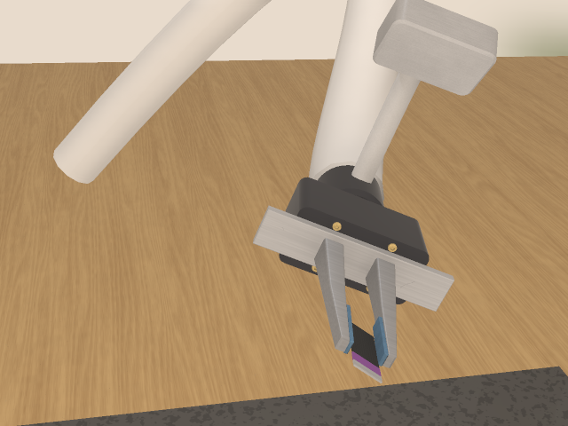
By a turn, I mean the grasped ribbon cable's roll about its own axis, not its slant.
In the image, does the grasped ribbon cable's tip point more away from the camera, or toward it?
Toward
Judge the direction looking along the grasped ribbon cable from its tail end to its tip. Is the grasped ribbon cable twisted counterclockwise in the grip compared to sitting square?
Yes
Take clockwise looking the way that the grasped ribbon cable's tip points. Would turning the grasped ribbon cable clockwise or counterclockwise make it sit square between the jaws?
Clockwise
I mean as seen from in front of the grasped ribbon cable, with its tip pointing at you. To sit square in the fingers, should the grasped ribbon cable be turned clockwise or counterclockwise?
Counterclockwise
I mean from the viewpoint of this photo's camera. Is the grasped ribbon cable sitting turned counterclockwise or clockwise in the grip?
Clockwise
